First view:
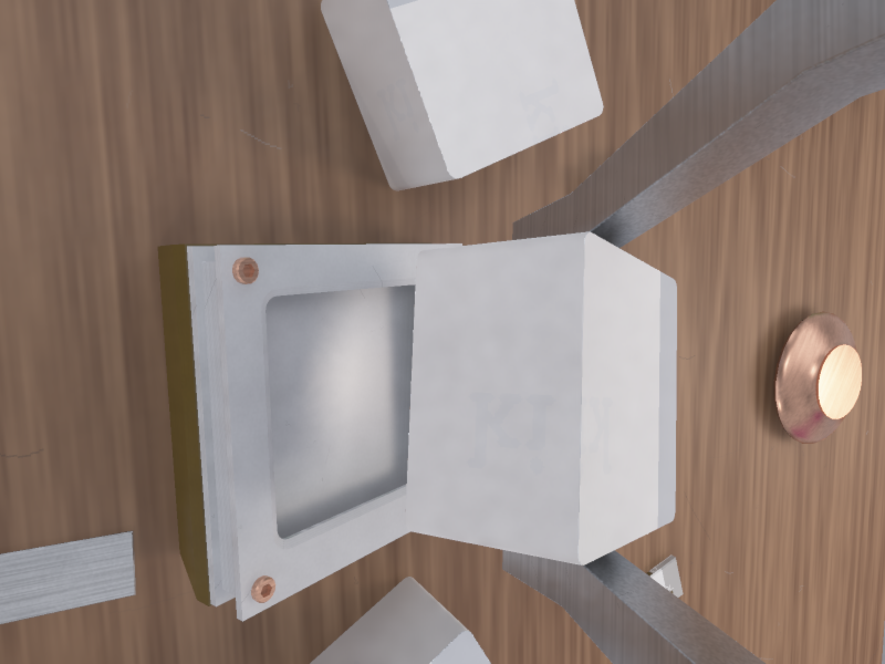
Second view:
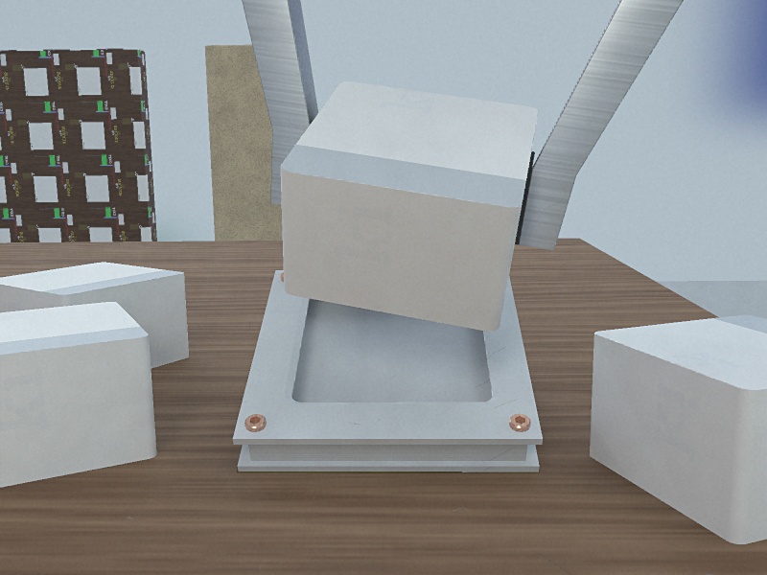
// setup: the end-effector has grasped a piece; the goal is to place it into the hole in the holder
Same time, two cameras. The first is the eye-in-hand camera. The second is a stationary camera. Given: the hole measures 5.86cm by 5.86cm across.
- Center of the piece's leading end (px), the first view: (484, 390)
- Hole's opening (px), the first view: (364, 399)
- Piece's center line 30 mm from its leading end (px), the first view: (605, 395)
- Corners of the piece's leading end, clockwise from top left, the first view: (416, 247), (541, 289), (536, 500), (404, 533)
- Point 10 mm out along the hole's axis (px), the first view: (392, 404)
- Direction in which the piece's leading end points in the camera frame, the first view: [-0.82, 0.02, 0.57]
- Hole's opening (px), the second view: (392, 337)
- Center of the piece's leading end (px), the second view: (409, 253)
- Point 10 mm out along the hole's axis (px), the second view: (392, 312)
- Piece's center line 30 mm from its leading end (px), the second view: (417, 159)
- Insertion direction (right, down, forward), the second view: [0.02, 0.83, 0.55]
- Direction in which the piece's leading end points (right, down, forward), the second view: [-0.05, 0.80, 0.60]
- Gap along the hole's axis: 35 mm
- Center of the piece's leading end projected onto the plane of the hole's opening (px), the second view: (410, 348)
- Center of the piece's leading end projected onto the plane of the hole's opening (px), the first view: (378, 375)

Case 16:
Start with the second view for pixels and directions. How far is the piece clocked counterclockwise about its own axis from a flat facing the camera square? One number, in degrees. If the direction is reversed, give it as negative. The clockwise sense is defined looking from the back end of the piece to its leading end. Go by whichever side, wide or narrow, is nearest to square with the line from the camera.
-8.8

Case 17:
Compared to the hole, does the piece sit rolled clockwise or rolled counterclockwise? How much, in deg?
Clockwise, 11.8°

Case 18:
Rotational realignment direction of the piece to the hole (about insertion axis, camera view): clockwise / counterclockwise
counterclockwise

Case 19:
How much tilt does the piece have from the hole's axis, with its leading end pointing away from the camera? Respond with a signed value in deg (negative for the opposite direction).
3.2

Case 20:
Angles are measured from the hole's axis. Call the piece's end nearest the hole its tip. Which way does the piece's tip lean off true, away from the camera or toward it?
Away

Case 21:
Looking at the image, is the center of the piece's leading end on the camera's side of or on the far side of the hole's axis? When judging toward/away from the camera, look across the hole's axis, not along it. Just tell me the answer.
Camera's side

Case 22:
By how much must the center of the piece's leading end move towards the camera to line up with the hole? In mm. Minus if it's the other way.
-6

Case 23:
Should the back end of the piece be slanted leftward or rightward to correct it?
It should be slanted leftward.

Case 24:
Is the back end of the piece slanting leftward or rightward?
It slants rightward.

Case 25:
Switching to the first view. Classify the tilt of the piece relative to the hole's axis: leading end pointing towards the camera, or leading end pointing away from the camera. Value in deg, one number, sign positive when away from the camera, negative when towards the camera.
-1.9

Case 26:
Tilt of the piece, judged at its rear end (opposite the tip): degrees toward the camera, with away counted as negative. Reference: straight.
-1.9°
